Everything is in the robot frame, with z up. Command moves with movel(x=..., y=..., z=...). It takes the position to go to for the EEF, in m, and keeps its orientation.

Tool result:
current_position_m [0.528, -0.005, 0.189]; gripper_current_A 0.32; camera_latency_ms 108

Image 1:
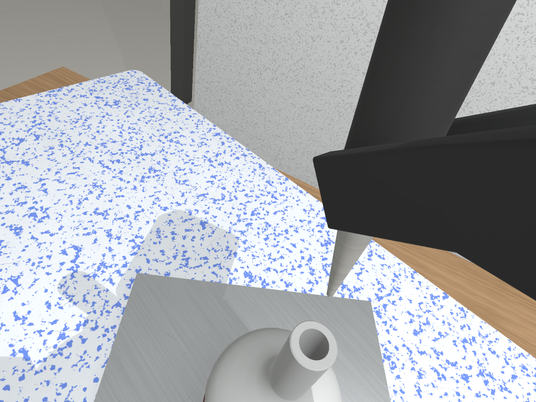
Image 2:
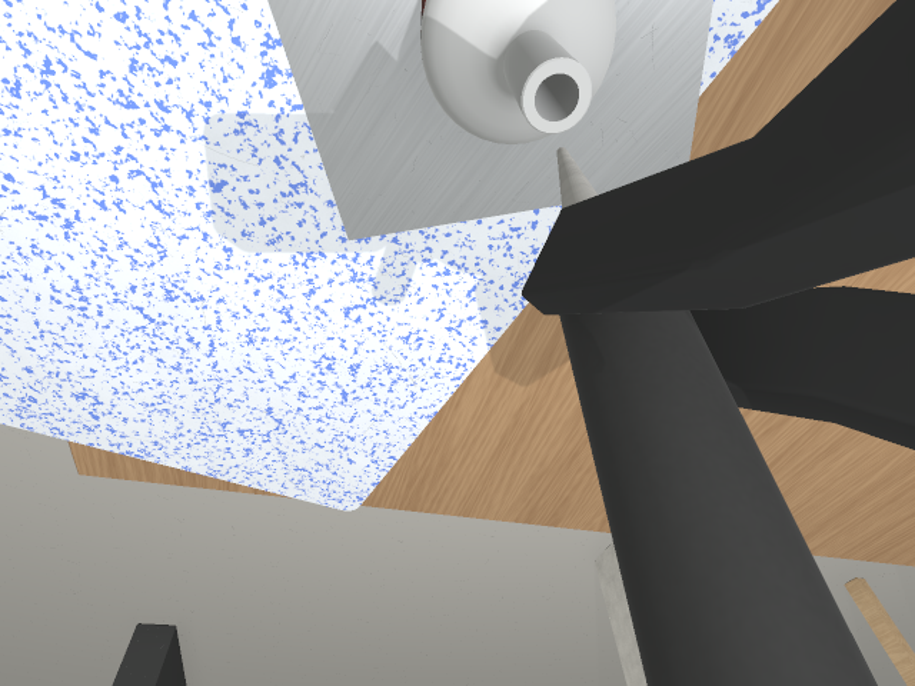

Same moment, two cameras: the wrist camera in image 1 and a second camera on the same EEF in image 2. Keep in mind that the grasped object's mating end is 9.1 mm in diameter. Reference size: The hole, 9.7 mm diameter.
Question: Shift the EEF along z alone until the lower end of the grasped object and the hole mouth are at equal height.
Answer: movel(x=0.528, y=-0.005, z=0.165)
